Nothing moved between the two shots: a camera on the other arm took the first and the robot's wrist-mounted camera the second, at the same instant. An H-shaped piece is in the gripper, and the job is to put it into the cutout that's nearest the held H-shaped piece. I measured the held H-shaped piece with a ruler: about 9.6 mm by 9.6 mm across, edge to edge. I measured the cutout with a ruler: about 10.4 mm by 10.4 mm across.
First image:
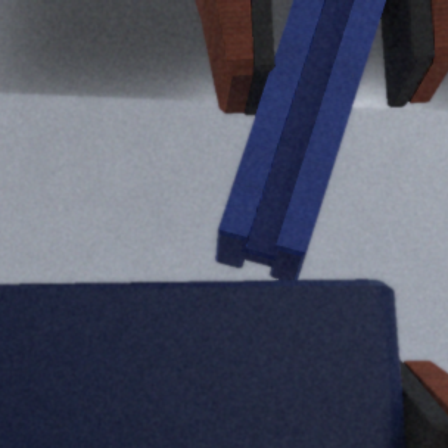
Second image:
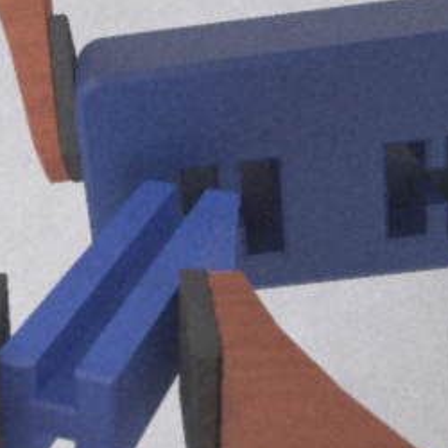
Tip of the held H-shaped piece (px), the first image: x=257, y=259
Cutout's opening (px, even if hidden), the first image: x=214, y=318
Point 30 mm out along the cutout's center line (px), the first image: x=203, y=66
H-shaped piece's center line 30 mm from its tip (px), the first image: x=333, y=23
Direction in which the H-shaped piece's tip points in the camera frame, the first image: [-0.33, 0.93, -0.16]
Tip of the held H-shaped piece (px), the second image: x=190, y=229
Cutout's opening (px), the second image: x=233, y=213
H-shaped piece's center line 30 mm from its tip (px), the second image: x=89, y=371
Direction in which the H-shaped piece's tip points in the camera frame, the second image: [0.36, -0.44, 0.82]
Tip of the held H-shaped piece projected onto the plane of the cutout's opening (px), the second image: x=186, y=207
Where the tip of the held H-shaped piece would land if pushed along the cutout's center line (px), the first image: x=260, y=315
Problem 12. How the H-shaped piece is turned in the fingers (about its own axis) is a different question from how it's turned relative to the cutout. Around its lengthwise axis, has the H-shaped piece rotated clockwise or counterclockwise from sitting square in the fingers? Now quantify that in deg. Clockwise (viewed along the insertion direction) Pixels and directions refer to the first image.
Clockwise, 2°
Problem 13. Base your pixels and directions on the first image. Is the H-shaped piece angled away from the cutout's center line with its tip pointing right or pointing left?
Left
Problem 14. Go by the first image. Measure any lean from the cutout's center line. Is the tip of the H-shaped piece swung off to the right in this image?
No.
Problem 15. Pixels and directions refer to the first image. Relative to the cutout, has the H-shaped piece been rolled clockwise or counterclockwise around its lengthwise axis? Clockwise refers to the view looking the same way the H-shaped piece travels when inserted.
Clockwise
